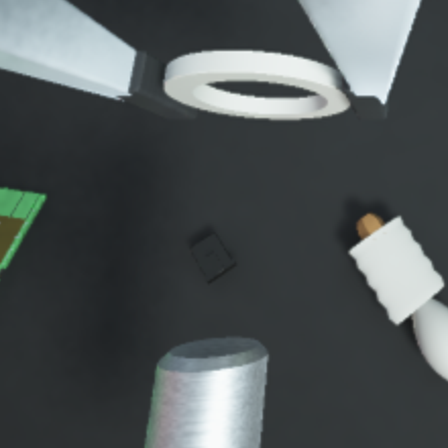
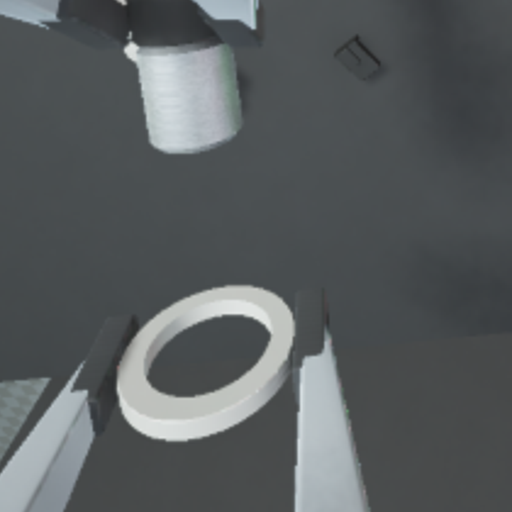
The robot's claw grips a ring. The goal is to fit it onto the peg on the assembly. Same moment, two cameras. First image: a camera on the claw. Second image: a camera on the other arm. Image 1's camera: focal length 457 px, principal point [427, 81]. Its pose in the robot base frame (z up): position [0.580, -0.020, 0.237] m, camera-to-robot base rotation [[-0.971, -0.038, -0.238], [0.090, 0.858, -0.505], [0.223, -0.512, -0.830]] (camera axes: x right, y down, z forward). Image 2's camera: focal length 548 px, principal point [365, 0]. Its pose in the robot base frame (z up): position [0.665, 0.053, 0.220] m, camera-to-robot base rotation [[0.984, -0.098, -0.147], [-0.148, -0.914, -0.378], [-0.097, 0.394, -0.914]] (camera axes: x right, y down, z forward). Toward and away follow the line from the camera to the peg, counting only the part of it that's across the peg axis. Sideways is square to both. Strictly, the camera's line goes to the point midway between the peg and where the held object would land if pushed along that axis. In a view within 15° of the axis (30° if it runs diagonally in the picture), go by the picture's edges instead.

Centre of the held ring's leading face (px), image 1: [263, 99]
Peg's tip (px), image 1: [216, 346]
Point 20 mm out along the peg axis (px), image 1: [227, 251]
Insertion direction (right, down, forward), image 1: [0.01, 0.95, -0.30]
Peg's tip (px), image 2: [198, 138]
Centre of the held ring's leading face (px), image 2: [209, 343]
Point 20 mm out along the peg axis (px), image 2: [209, 211]
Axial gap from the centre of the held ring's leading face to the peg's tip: 57.3 mm
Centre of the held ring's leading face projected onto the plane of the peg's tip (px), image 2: [178, 141]
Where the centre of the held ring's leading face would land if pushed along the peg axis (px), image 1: [237, 347]
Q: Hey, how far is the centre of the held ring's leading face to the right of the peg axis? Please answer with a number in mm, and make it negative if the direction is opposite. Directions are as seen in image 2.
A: -4.8
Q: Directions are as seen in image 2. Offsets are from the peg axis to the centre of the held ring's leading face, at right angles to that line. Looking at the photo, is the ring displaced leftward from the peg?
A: Yes
